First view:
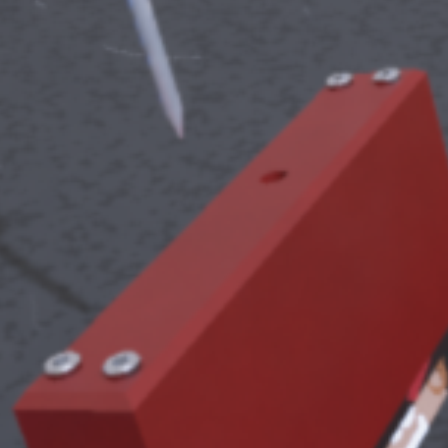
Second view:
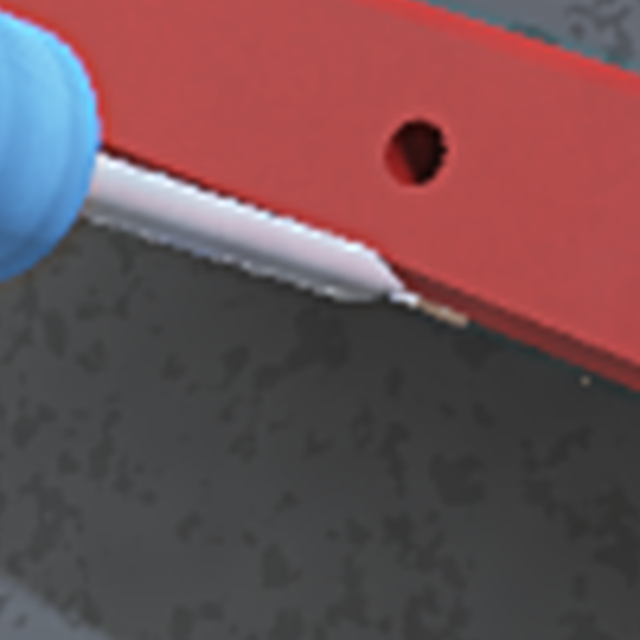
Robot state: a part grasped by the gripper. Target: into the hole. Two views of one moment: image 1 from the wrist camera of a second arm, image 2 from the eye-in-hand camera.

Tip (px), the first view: (181, 138)
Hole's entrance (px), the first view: (273, 176)
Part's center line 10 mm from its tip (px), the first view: (159, 68)
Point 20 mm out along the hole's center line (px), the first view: (233, 40)
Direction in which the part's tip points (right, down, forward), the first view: [0.25, 0.91, 0.34]
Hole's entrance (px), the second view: (415, 152)
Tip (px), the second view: (398, 287)
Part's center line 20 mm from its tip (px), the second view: (189, 218)
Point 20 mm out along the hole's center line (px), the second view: (230, 73)
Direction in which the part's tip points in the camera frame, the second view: [0.56, 0.23, 0.79]
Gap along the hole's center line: 10.1 mm
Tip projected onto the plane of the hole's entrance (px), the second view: (485, 316)
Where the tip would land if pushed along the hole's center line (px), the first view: (202, 206)
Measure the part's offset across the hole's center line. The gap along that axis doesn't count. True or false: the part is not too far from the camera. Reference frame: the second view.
True
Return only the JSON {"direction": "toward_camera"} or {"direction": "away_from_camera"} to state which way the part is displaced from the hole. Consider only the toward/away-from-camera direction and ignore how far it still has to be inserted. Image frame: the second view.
{"direction": "toward_camera"}
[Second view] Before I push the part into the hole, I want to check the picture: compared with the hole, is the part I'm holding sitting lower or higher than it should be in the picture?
lower
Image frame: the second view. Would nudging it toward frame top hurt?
No
